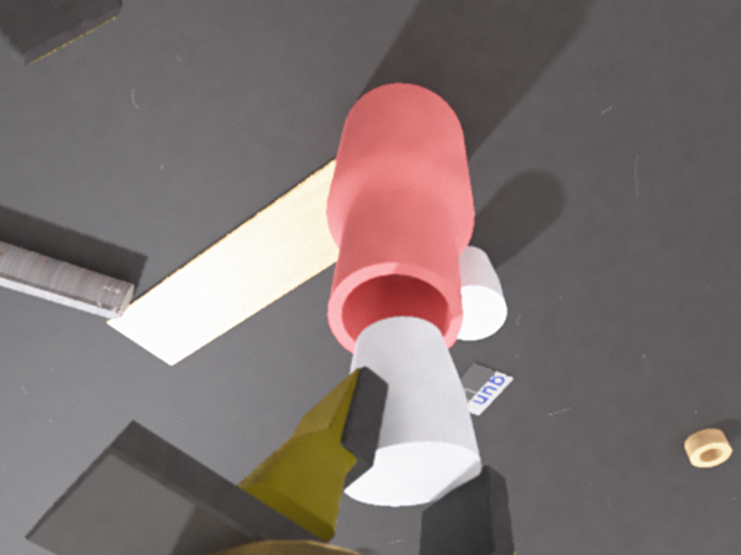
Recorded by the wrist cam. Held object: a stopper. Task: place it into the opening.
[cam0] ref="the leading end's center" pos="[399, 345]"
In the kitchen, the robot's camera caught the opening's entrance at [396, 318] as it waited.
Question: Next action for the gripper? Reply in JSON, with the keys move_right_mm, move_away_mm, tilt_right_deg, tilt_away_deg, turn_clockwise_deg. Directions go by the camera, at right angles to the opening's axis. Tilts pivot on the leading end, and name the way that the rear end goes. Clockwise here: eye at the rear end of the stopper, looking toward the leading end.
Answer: {"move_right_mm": -1.1, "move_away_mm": -0.9, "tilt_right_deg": -6, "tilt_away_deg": -8, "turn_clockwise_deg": 0}
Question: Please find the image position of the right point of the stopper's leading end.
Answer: [442, 343]
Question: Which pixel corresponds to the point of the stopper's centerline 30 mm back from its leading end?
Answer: [409, 446]
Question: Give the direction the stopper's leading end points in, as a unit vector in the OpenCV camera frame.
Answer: [-0.16, -0.78, 0.61]
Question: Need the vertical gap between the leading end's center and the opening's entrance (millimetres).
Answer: 10 mm
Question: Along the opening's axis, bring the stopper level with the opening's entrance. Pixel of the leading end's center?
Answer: [400, 321]
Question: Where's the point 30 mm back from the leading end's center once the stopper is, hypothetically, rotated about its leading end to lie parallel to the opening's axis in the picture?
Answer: [396, 436]
